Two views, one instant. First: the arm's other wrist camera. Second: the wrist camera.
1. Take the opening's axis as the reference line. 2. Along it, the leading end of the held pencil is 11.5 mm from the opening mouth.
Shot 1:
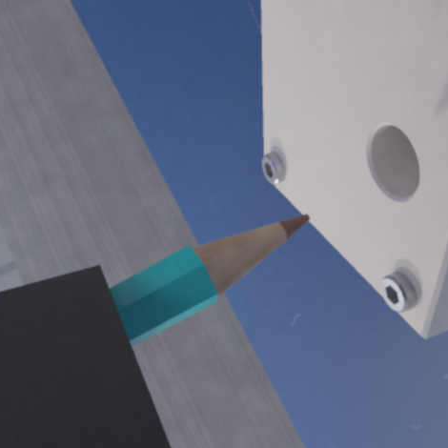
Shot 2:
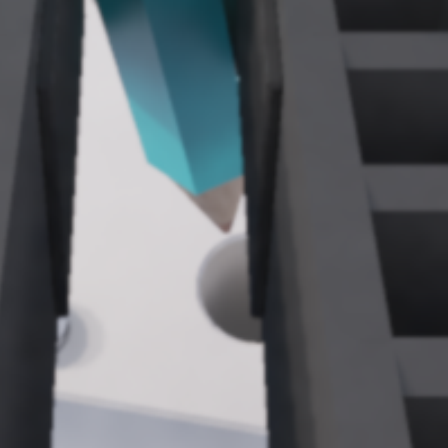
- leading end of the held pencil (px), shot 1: (308,216)
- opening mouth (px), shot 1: (391,163)
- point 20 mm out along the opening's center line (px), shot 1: (245,223)
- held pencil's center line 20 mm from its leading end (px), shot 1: (172,290)
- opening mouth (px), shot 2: (256,287)
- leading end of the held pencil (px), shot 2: (226,229)
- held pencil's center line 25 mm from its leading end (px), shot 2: (187,70)
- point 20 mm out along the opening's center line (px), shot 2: (269,182)
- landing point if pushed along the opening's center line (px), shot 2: (222,285)
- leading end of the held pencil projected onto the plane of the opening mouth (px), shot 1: (389,183)
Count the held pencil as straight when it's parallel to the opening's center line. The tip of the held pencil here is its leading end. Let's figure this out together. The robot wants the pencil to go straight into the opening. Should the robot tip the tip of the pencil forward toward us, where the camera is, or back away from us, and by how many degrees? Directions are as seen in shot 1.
Back away from us, 4 degrees.
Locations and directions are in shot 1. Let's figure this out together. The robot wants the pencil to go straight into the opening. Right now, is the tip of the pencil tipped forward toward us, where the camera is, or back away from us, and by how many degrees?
Forward toward us, 4 degrees.
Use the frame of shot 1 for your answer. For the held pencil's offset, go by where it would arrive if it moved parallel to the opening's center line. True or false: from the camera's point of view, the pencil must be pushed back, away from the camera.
False
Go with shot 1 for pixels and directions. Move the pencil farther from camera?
No
